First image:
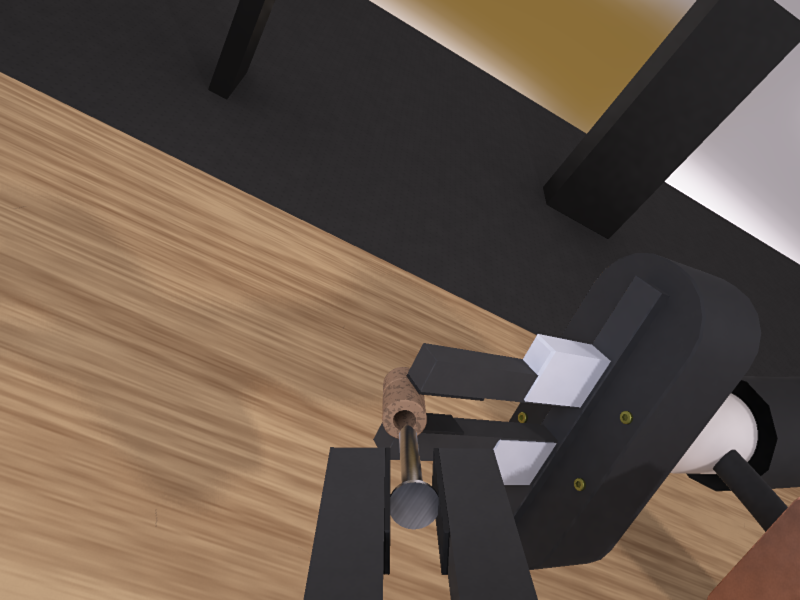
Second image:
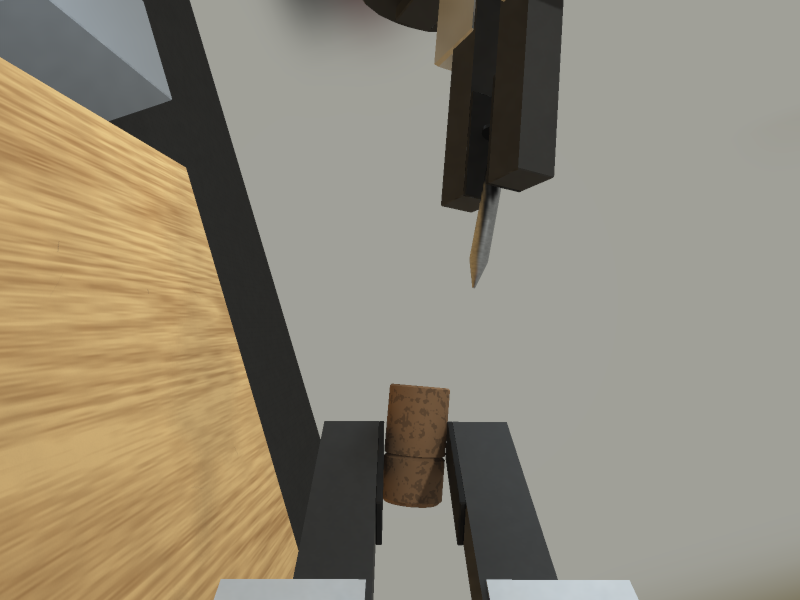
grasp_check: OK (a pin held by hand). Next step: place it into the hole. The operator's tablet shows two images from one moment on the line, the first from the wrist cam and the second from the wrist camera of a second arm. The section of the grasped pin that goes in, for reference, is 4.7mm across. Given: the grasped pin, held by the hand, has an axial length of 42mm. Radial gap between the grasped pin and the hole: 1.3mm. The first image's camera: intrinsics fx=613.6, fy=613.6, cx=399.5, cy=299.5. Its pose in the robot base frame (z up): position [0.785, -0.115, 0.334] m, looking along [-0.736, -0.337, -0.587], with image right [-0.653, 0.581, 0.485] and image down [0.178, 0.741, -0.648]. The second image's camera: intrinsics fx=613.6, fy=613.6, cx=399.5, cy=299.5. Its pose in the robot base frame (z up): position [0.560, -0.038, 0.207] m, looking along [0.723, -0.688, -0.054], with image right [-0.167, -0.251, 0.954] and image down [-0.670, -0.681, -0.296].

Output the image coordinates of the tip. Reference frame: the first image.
[406, 424]
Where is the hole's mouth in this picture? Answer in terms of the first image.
[404, 420]
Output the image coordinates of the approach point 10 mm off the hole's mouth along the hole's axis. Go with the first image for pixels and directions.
[405, 437]
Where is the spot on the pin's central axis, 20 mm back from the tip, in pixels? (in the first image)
[409, 457]
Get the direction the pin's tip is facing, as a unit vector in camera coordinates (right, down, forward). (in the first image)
[-0.02, -0.19, 0.98]
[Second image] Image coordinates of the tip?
[473, 287]
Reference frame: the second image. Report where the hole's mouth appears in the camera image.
[420, 386]
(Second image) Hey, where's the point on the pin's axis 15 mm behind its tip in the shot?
[484, 230]
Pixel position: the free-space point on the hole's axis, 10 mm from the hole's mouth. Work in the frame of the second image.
[423, 343]
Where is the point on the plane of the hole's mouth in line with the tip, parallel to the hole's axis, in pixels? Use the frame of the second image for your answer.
[466, 390]
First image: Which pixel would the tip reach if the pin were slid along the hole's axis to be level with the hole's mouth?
[404, 384]
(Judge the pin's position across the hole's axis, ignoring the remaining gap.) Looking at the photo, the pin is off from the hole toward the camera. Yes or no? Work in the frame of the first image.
Yes
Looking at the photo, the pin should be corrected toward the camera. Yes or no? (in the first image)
No
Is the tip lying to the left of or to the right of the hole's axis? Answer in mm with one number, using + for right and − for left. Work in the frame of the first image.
0.7
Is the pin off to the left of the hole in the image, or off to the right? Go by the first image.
It's off to the right.
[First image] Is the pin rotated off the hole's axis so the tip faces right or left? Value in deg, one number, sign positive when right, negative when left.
-1
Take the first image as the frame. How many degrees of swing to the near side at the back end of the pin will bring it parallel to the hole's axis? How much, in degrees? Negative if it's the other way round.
-7
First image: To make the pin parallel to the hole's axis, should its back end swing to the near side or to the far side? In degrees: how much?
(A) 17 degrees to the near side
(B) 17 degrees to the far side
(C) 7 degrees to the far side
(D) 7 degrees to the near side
C
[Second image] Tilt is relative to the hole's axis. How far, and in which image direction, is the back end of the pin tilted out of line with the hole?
6° to the right
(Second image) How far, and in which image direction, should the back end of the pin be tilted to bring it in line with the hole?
6° to the left
